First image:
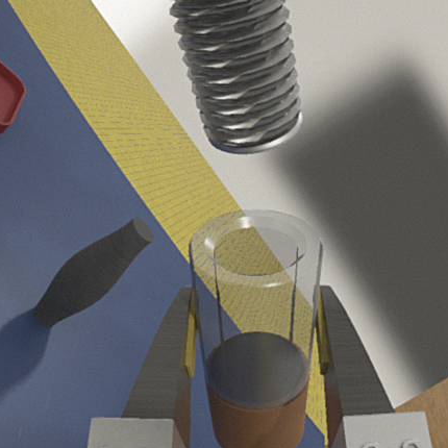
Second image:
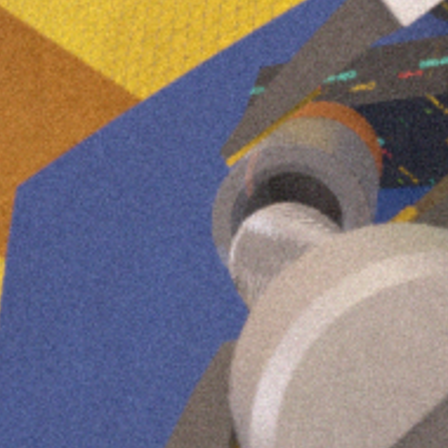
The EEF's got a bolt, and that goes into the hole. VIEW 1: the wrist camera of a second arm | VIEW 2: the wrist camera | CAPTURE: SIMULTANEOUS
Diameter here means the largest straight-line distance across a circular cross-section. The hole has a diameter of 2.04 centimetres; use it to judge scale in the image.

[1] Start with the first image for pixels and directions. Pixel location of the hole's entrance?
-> (255, 242)
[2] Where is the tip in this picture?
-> (254, 126)
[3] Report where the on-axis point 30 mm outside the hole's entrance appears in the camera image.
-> (257, 122)
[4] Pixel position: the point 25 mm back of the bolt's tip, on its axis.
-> (230, 12)
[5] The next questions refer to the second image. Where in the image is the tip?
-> (285, 258)
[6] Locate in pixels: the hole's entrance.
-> (291, 224)
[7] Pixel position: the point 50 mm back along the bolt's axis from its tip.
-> (364, 352)
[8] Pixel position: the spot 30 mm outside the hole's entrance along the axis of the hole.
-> (273, 264)
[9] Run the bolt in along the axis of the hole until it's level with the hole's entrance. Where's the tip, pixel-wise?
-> (301, 219)
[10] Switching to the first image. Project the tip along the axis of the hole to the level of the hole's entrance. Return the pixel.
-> (253, 248)
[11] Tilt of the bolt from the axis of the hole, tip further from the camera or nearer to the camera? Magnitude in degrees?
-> Further, 14°
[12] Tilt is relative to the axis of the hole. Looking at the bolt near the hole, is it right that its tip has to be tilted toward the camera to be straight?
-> Yes
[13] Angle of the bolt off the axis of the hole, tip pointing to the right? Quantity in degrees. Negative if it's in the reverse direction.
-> 11
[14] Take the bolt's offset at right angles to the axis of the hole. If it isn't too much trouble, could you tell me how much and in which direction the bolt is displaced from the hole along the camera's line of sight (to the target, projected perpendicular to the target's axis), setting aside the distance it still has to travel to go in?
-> 2 mm toward the camera
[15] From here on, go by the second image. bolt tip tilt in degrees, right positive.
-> -18
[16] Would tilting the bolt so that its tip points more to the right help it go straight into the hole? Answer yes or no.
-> yes
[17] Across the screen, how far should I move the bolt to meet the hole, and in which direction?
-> 2 mm to the left
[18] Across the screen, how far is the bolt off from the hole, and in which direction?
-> 2 mm to the right
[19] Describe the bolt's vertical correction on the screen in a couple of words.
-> Move it down
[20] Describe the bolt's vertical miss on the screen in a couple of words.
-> Too far up
